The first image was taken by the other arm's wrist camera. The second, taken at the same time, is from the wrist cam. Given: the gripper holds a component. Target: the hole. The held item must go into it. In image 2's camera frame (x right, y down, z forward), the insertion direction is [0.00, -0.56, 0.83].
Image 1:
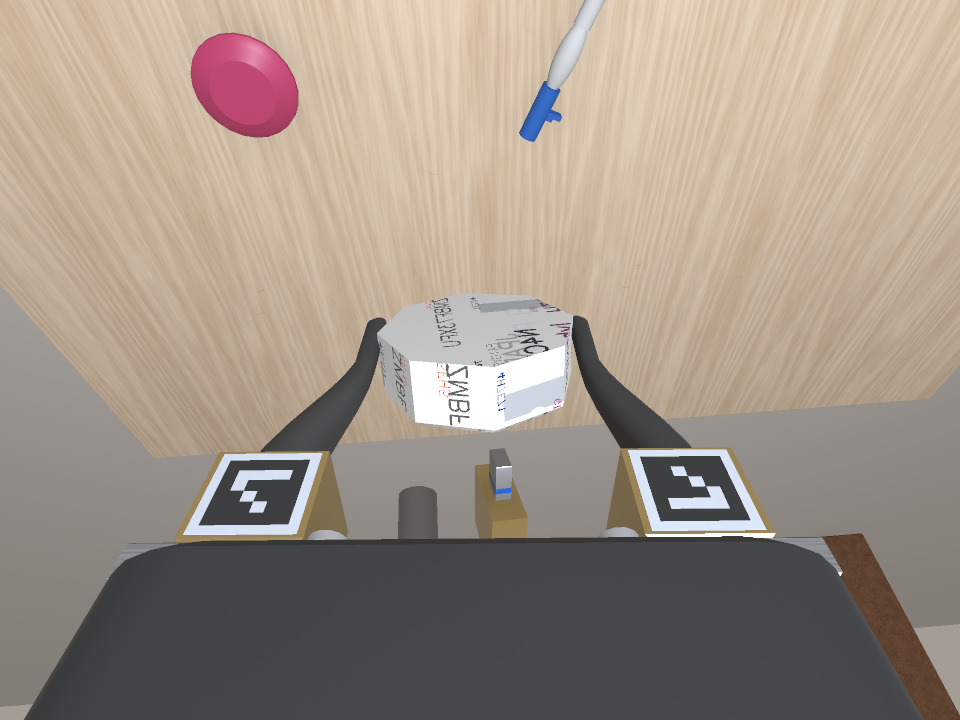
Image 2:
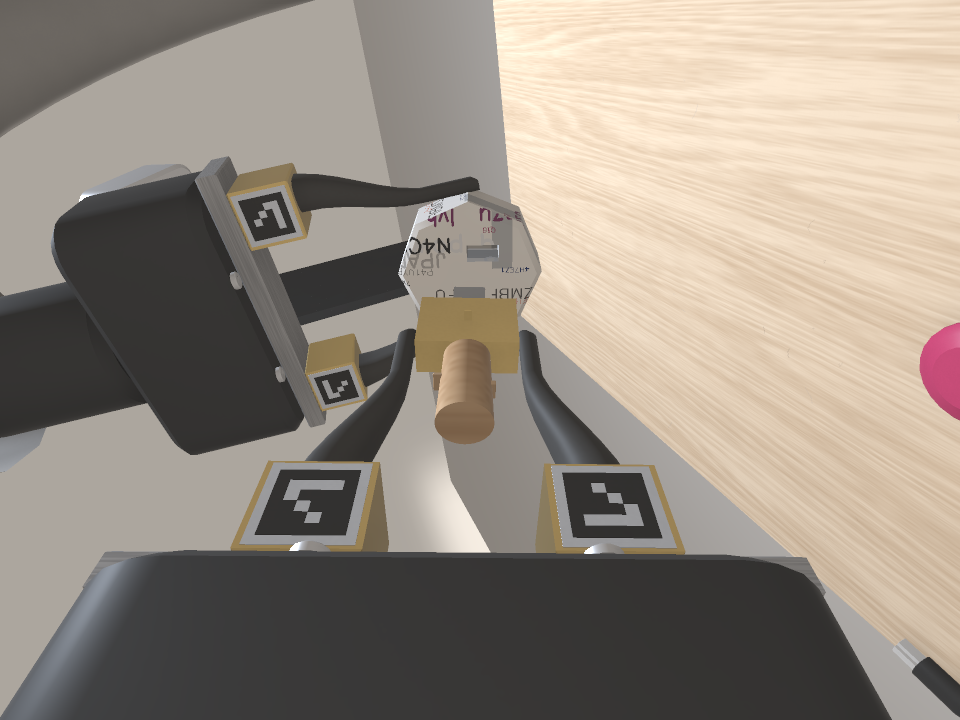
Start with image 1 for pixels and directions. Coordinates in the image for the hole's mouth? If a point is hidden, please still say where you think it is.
(505, 375)
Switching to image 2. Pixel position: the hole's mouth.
(482, 253)
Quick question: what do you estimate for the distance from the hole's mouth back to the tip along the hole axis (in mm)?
21.7 mm
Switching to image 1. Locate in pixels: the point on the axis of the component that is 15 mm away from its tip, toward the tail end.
(499, 503)
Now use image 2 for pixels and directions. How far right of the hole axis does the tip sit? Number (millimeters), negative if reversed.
-3.7
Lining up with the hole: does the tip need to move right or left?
Right
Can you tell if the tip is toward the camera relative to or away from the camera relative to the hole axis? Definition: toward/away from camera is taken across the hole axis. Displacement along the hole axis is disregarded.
Away
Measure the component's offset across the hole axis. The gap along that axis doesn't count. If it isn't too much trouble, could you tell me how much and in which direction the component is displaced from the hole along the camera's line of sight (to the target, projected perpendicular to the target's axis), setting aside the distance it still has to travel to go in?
2.5 mm away from the camera
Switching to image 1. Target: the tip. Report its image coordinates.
(500, 457)
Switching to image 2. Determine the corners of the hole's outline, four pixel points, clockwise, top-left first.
(466, 245), (498, 244), (498, 261), (467, 261)
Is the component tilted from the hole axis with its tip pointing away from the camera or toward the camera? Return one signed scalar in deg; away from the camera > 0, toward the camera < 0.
-3
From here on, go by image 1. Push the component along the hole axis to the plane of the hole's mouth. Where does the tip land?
(498, 383)
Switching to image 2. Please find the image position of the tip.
(469, 293)
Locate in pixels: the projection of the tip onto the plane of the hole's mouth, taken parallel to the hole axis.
(470, 261)
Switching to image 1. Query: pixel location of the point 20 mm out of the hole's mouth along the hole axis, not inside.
(506, 443)
